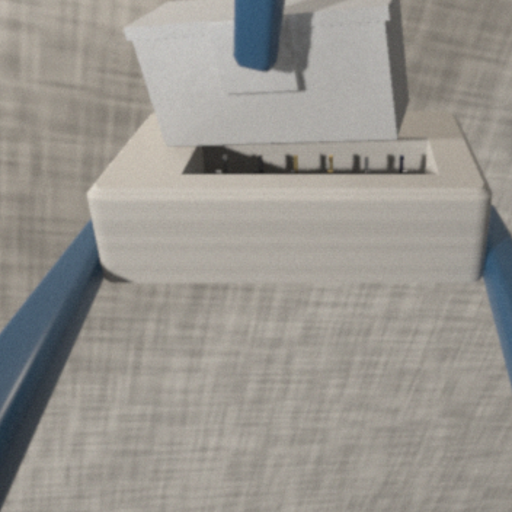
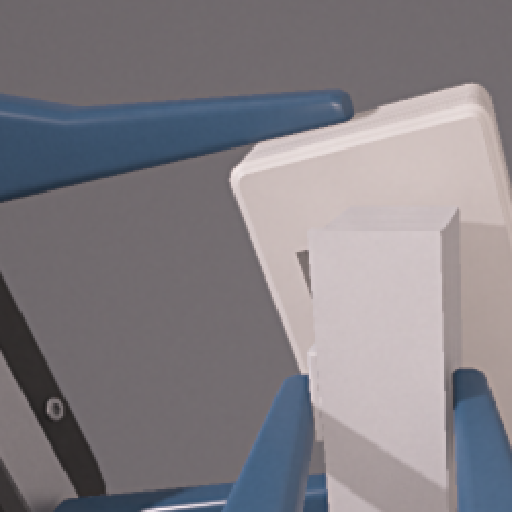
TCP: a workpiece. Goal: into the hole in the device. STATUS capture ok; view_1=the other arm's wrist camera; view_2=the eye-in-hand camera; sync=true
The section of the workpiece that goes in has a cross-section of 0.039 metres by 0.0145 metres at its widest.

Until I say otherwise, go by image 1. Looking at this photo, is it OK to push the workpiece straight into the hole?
No. Swing the workpiece's rear end 8.2 degrees to the right and 2.7 degrees away from the viewer, pivoting on its leading end. Twist it 12.6 degrees anticlockwise, as seen from its rear end. Shift the workpiece 4 mm to the right and 5 mm toward the viewer. Then push it straight in.
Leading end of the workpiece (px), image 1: [289, 124]
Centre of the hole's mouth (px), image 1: [312, 155]
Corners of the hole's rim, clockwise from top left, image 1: [201, 137], [427, 137], [439, 174], [180, 174]
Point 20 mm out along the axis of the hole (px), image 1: [309, 32]
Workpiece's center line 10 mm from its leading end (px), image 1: [277, 68]
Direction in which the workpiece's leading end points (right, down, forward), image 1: [0.14, 0.86, 0.50]
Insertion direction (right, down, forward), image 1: [0.00, 0.89, 0.45]
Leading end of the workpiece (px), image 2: [410, 344]
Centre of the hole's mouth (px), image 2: [388, 365]
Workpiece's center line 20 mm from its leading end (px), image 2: [382, 400]
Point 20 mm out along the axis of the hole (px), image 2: [373, 439]
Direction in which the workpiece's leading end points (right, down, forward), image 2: [0.14, -0.33, 0.93]
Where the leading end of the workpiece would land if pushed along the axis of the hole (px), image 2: [412, 333]
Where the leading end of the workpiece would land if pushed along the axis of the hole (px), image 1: [289, 143]
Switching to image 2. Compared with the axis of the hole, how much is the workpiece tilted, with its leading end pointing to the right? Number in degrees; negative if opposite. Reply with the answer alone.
6.4
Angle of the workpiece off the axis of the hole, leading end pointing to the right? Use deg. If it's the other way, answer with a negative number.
6.4
